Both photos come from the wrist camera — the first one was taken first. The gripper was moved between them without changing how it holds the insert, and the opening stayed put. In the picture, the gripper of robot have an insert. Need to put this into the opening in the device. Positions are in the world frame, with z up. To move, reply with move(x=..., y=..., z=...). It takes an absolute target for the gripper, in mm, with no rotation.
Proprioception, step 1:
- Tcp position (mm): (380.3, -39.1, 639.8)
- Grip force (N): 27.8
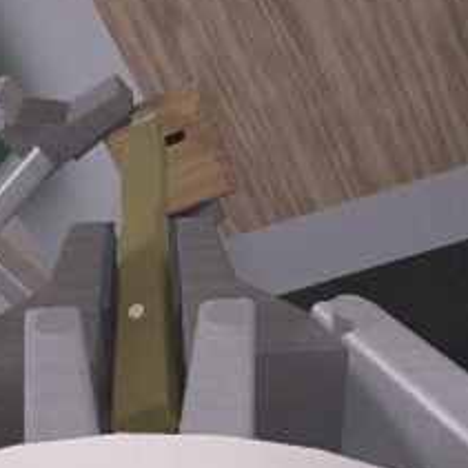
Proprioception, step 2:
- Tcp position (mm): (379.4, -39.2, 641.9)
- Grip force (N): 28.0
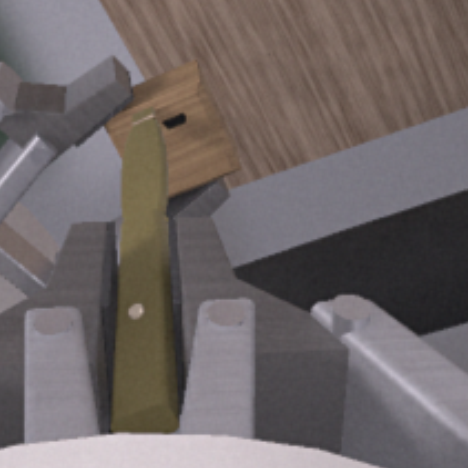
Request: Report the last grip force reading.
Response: 28.0 N
